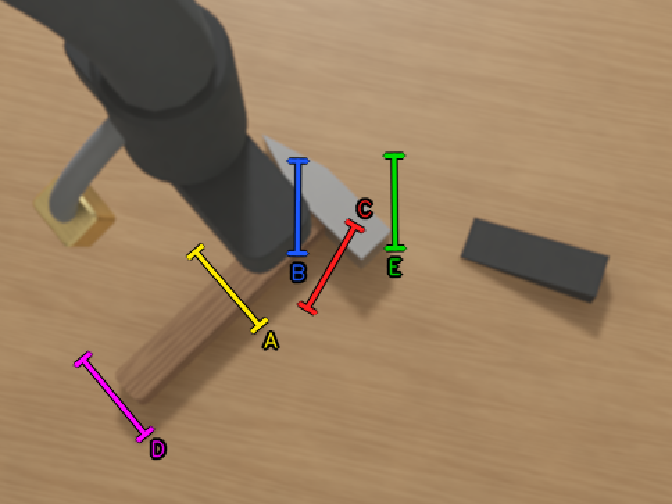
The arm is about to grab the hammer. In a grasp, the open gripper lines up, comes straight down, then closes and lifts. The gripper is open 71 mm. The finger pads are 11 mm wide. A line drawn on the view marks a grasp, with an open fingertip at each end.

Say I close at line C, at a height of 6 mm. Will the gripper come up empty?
Yes
